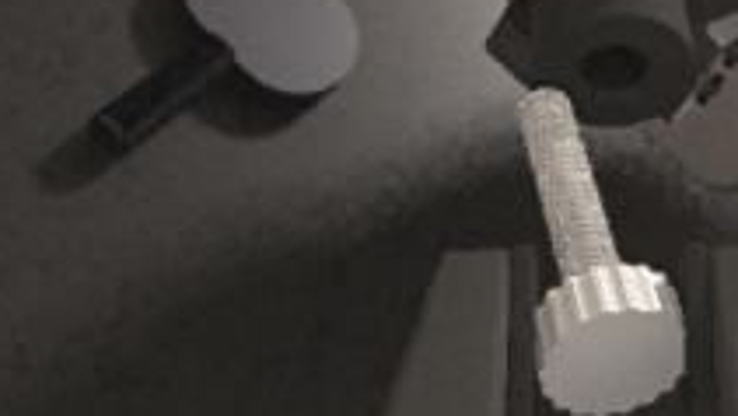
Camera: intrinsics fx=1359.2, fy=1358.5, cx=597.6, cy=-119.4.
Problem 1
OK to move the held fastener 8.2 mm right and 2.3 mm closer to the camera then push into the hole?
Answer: Not yet. Tilt the held fastener's tail end 9 degrees left and 6 degrees farther from the camera, pivoting on its tip. Then make that move, and slide it straight in.
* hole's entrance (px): (614, 75)
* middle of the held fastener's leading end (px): (544, 107)
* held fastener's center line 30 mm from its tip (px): (601, 311)
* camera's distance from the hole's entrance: 15.5 cm
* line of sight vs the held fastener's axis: 42 degrees
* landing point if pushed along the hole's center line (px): (543, 95)
